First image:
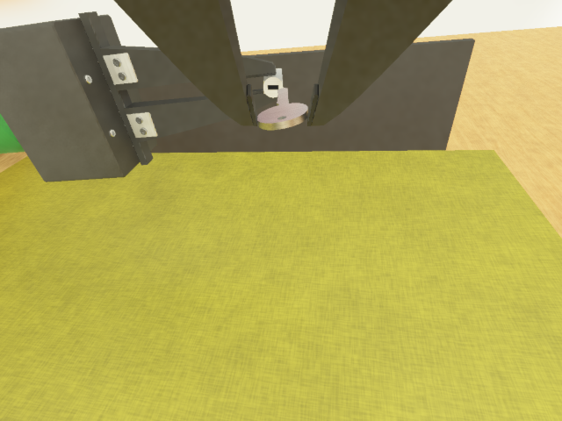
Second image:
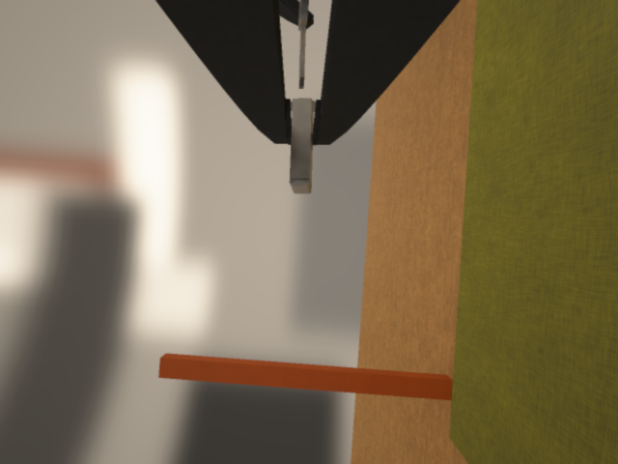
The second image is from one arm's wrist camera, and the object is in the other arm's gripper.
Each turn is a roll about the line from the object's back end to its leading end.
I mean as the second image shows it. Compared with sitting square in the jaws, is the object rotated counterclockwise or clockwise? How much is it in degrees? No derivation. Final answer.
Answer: Clockwise, 11 degrees
